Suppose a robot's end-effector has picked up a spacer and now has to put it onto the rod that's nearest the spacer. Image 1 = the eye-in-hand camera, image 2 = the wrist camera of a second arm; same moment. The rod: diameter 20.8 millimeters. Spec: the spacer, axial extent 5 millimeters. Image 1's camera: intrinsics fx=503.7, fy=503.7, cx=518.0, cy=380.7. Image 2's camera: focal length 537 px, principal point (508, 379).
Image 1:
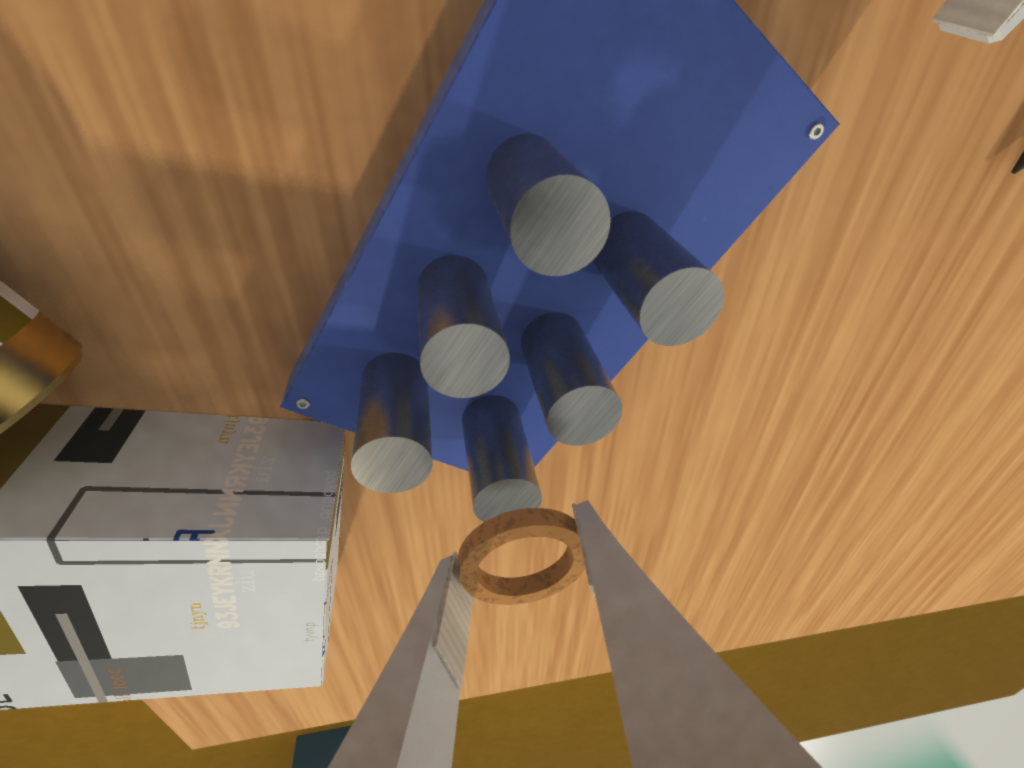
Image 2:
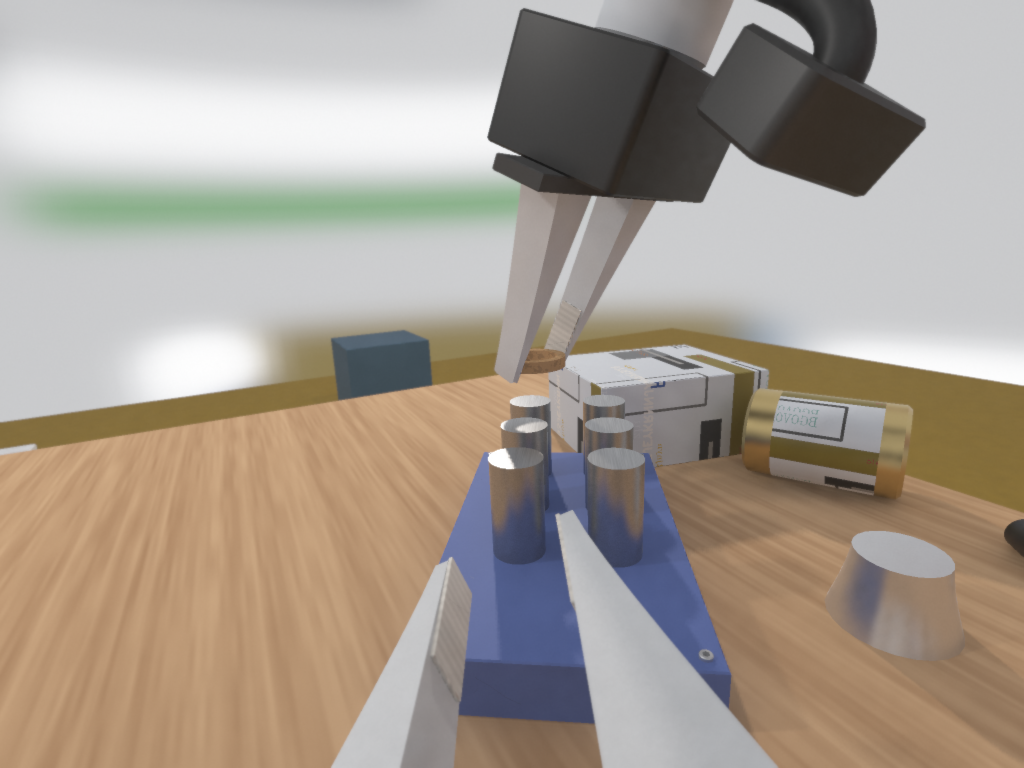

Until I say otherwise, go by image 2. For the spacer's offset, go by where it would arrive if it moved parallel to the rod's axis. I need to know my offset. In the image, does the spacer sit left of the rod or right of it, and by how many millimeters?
Right of it, 1.3 mm
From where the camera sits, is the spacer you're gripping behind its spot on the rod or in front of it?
In front
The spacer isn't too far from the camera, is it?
No, it isn't.
